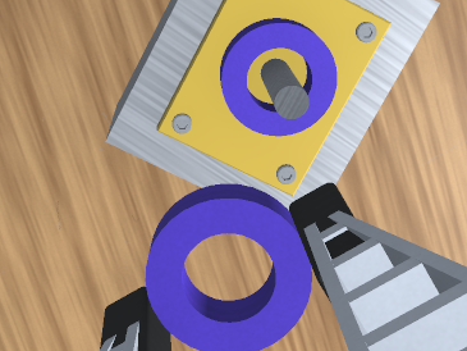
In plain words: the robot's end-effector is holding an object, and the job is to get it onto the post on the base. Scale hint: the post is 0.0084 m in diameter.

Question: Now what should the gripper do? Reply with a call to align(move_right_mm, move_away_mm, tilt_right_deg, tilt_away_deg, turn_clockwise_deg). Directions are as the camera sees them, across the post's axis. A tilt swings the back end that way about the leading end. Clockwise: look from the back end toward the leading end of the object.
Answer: align(23.3, -16.9, 2, 4, 0)
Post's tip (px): (291, 102)
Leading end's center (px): (228, 258)
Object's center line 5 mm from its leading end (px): (228, 269)
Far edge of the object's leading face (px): (250, 329)
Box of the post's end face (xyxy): [274, 85, 309, 119]
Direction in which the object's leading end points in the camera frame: [0.02, -0.15, 0.99]
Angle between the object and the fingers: 6°
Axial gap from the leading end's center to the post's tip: 35.2 mm
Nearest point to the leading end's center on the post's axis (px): (317, 149)
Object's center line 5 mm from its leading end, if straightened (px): (229, 270)
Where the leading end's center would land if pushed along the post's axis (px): (219, 192)
